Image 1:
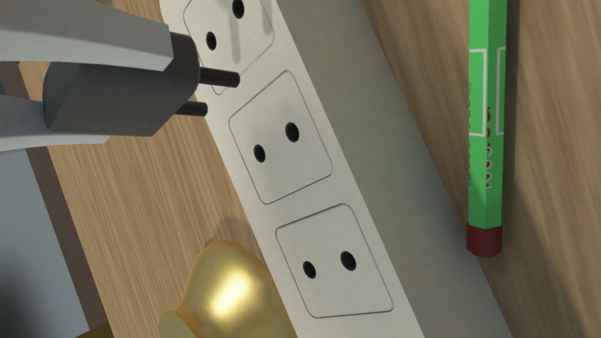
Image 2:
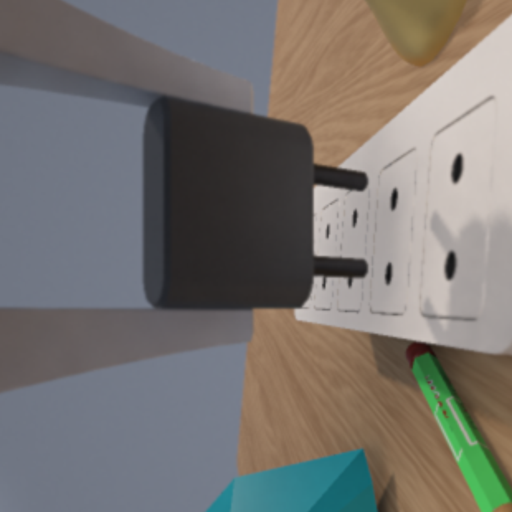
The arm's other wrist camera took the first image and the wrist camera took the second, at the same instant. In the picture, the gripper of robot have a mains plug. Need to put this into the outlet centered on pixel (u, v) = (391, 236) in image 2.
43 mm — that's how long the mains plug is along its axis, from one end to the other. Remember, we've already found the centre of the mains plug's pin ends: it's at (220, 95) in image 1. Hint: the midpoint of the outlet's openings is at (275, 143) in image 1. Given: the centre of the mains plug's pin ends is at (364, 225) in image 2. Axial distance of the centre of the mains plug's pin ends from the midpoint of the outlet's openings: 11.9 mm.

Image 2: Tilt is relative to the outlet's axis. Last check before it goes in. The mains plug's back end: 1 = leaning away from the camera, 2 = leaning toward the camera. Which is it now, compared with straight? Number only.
2
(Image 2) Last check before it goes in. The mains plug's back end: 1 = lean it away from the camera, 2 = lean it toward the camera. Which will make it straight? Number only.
1
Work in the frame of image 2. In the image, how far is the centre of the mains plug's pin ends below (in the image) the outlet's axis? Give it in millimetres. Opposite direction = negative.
-1.8
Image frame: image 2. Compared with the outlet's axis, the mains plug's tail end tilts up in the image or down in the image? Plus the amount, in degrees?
1° down
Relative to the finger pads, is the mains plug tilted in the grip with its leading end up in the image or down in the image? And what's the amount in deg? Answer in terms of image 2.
0°
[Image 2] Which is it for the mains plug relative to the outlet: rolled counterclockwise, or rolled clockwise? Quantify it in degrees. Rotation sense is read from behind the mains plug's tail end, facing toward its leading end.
2° counterclockwise
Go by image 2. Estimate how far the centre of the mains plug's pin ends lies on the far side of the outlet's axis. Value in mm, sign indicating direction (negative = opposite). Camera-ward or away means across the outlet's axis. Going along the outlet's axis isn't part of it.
-17.9
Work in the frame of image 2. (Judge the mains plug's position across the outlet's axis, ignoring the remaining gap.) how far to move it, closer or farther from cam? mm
farther, 17.9 mm
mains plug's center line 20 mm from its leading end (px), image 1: (153, 88)
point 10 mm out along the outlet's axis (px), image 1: (248, 151)
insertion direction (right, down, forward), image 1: [0.73, -0.27, 0.63]
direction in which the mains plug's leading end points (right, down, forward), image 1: [0.77, 0.00, 0.64]
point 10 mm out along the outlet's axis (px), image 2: (352, 231)
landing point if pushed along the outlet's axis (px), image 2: (415, 232)
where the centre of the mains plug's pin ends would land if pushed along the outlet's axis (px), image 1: (252, 88)
